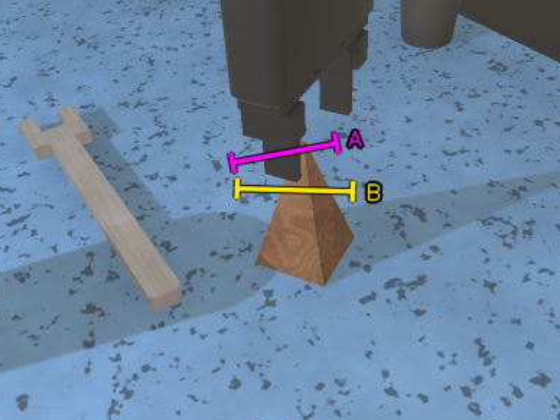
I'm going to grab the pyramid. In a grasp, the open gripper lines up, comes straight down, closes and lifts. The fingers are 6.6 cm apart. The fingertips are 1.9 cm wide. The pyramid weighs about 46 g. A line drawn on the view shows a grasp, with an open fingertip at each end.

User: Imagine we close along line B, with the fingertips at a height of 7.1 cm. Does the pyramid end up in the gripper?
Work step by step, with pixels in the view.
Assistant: Open fingertips: (237, 188) and (352, 191)
Way in: clear.
Between the pads: nothing. They close 0.7 cm to the side of it.
Answer: No.
